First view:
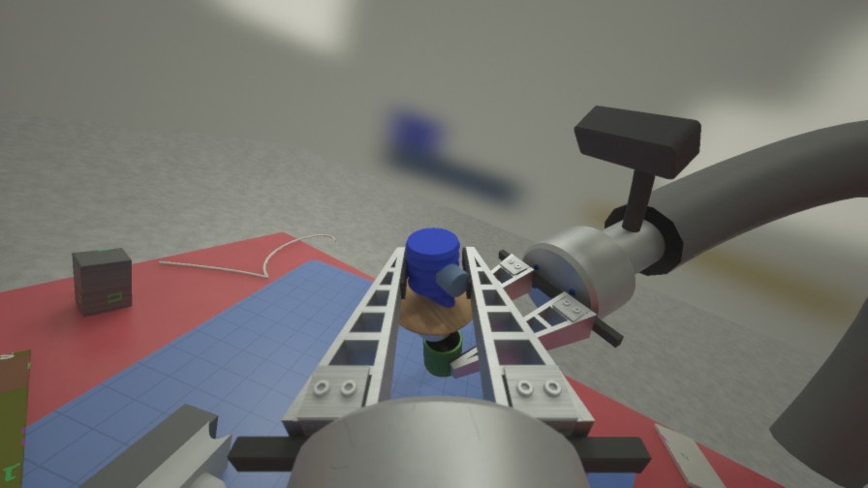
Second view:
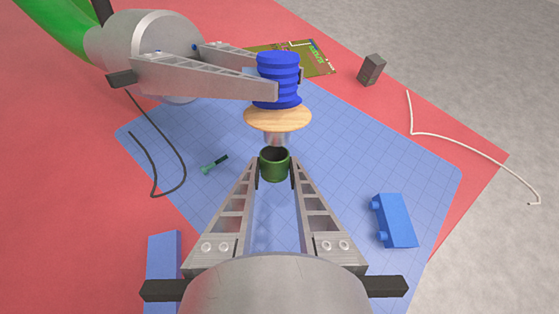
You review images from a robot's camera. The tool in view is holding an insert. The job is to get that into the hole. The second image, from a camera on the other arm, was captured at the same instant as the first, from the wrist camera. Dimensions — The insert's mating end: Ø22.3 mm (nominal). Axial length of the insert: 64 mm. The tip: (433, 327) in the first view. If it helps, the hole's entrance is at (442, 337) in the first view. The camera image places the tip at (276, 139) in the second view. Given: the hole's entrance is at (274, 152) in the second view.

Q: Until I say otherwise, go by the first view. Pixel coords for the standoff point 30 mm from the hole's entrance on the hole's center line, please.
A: (442, 302)
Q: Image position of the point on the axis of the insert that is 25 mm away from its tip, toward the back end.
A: (433, 297)
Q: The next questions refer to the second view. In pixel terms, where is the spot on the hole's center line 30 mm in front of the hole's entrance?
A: (274, 120)
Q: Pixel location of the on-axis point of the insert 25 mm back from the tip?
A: (277, 111)
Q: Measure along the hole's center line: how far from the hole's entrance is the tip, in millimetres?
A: 10.0 mm
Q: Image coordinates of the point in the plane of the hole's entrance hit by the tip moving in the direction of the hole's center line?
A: (276, 149)
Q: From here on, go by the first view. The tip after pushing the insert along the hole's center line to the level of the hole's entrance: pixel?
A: (433, 338)
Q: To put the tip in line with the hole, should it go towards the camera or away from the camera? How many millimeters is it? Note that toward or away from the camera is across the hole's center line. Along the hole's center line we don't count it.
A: 1.0 mm away
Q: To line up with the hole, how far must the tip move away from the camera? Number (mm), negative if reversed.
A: +1.0
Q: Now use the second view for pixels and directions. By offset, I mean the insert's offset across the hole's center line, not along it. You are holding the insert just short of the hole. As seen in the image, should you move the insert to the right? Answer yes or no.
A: No
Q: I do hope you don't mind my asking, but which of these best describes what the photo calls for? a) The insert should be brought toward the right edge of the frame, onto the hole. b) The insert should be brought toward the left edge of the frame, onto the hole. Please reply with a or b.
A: b
